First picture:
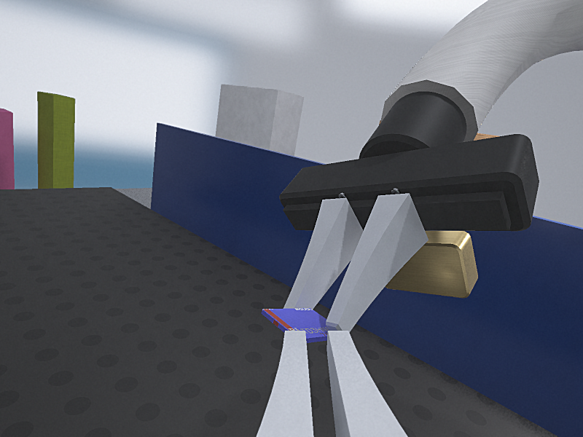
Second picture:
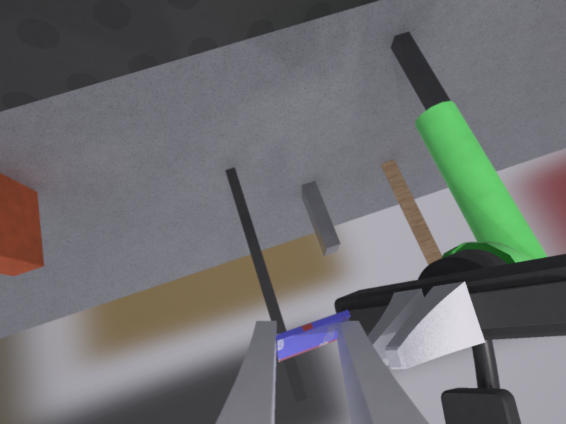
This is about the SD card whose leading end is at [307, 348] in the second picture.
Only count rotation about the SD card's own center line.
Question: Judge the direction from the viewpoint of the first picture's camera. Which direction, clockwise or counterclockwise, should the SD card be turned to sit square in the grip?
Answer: counterclockwise
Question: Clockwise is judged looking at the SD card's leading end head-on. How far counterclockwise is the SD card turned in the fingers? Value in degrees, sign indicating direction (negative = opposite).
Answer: -19
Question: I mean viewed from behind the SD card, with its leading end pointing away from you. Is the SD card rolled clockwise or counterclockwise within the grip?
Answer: counterclockwise
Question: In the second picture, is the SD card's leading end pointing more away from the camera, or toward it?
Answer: away
